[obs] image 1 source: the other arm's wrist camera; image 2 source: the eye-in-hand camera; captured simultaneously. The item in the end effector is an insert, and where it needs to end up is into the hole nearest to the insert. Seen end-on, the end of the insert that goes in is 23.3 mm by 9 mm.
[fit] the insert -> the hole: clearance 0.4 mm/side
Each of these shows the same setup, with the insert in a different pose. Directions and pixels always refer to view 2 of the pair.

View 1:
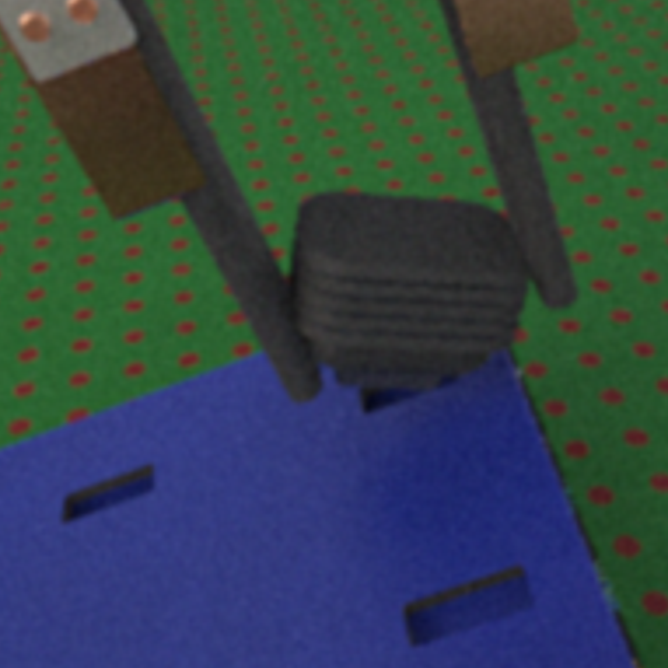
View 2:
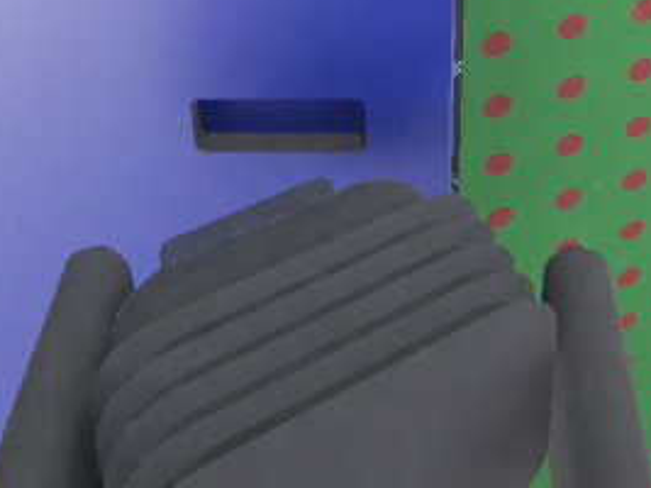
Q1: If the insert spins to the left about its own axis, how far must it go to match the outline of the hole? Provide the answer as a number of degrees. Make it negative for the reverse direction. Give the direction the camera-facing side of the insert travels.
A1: 0

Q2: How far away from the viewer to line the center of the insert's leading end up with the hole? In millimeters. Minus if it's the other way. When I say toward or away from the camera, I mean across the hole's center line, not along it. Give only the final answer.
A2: -7.7

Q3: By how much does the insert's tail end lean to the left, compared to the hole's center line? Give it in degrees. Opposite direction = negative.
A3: -28

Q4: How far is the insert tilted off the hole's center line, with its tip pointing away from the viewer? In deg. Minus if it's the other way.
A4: 8

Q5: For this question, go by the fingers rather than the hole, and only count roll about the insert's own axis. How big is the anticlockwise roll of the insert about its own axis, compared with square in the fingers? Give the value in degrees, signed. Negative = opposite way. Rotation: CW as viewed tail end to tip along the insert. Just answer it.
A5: 0
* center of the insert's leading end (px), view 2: (247, 231)

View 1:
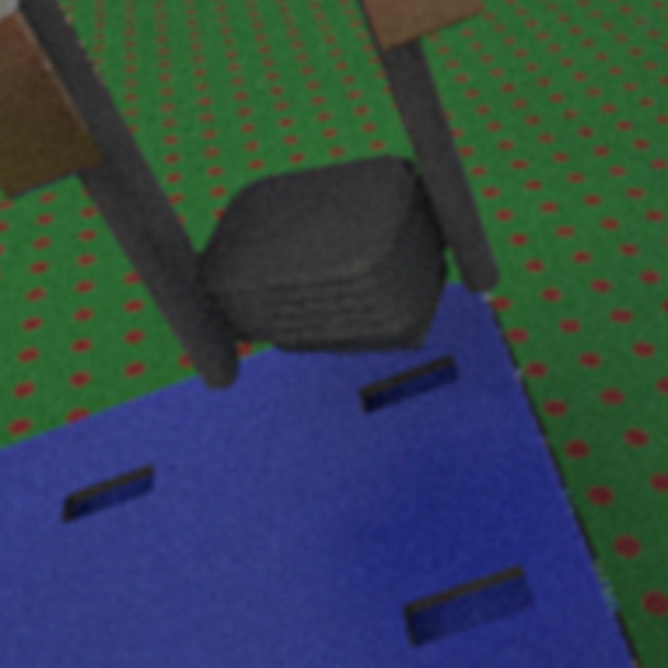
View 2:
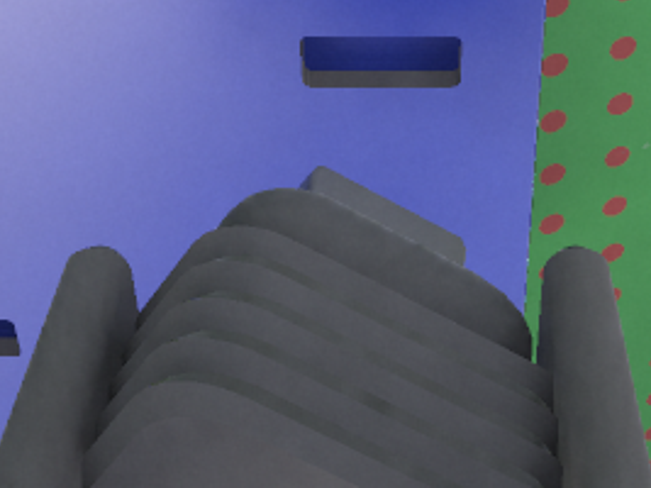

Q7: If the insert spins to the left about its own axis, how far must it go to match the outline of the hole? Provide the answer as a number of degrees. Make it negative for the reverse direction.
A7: 30

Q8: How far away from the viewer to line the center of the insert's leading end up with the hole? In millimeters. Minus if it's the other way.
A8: -7.2

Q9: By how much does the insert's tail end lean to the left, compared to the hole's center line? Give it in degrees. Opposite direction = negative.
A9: 8

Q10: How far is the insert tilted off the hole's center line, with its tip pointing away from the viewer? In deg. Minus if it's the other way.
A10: -4

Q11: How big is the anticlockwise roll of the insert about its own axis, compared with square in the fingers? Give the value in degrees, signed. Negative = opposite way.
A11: -30
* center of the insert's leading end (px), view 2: (377, 218)

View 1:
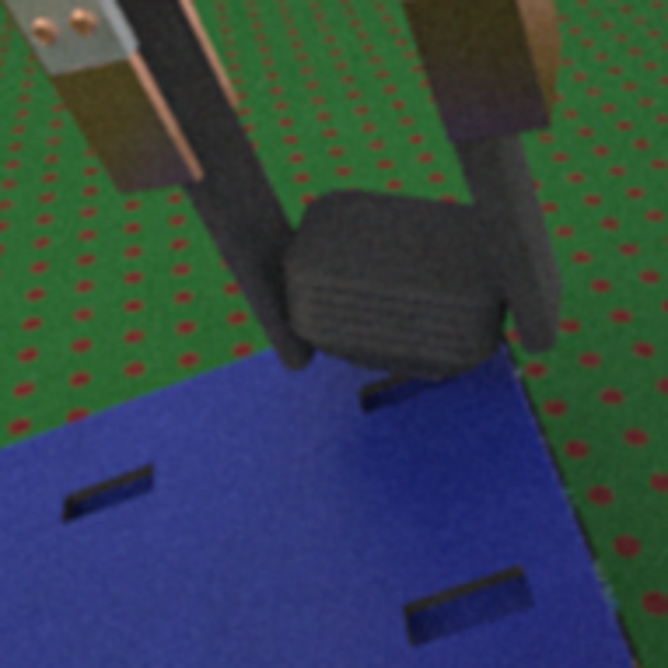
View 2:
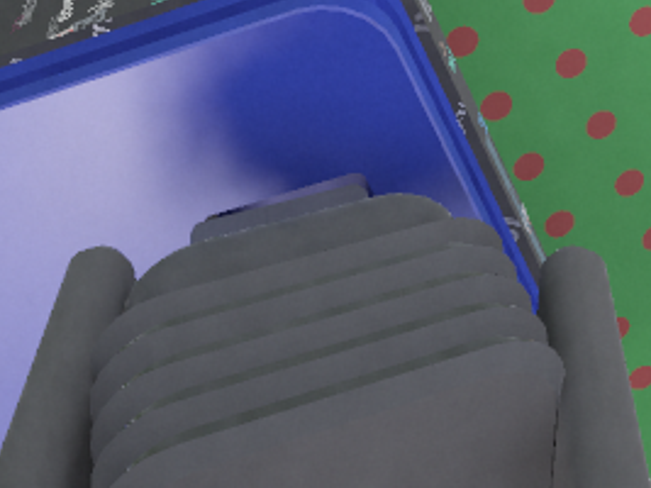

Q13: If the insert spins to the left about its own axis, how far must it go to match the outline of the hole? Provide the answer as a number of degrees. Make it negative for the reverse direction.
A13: 22

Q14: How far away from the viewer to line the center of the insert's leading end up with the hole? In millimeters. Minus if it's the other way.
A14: 3.1

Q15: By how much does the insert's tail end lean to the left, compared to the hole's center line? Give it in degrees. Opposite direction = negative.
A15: -19

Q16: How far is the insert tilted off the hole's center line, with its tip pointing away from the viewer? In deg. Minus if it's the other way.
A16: 4

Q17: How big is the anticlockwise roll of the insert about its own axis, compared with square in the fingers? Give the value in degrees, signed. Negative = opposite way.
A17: 0
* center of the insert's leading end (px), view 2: (280, 227)

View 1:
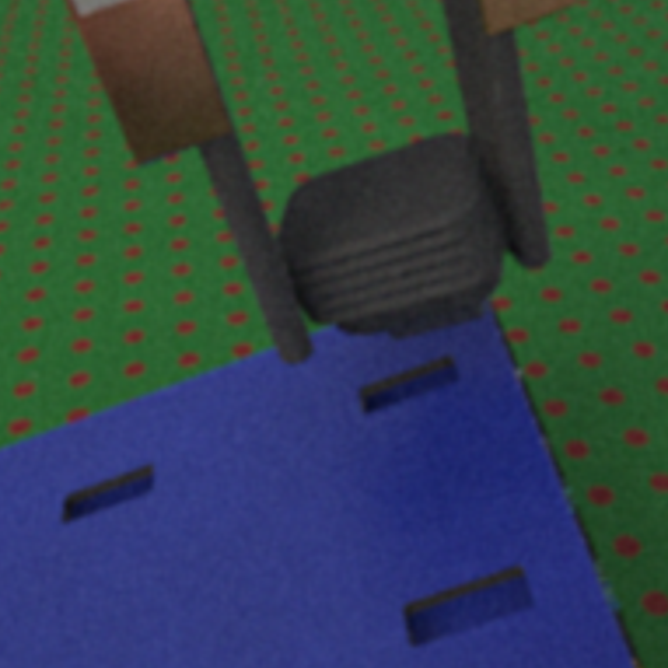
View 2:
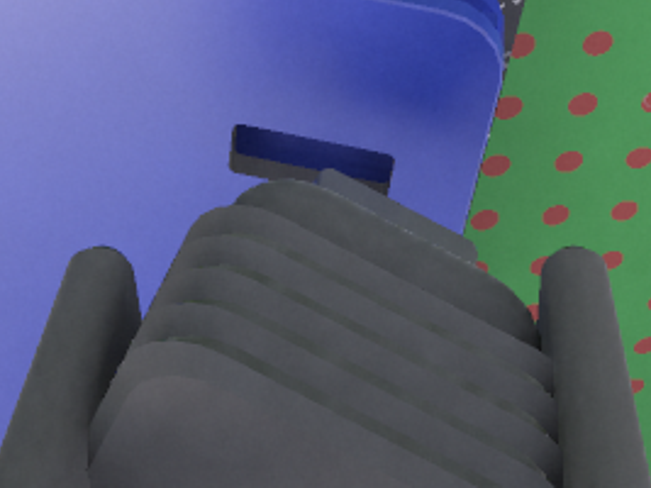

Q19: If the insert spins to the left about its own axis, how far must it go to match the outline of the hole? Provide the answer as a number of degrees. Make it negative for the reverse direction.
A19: 15

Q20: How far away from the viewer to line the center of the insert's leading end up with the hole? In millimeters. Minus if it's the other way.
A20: 5.0

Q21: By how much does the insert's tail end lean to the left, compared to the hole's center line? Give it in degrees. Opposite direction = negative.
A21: 6

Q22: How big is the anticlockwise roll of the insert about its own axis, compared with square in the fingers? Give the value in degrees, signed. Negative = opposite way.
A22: -25
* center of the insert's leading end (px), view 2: (388, 224)

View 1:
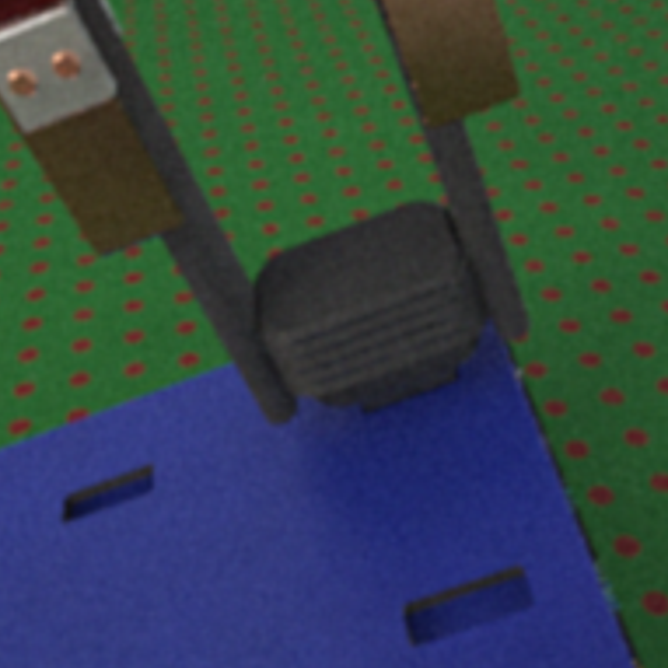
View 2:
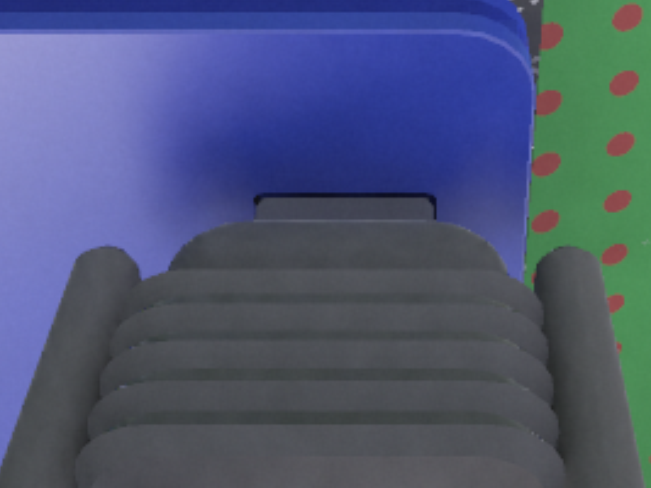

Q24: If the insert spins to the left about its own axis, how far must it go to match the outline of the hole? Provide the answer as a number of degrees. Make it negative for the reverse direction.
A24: 0

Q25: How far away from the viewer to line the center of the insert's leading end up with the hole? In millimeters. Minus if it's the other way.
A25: 0.0

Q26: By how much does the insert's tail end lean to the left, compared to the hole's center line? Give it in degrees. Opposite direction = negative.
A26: 0

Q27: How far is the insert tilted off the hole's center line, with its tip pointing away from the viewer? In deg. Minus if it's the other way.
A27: 0

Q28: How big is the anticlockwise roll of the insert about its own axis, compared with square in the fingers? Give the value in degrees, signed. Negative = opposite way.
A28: 0
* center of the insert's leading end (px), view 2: (346, 220)
